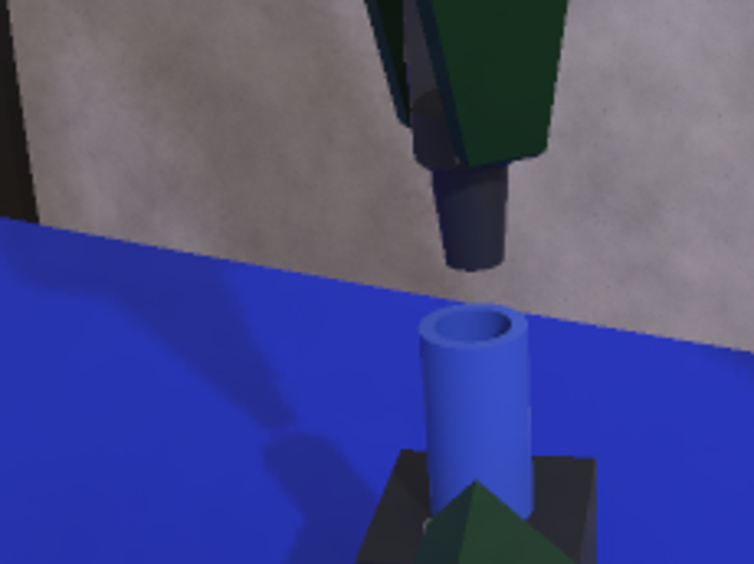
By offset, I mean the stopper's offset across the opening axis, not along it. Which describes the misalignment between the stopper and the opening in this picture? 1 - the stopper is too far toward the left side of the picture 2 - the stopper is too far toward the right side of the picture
2
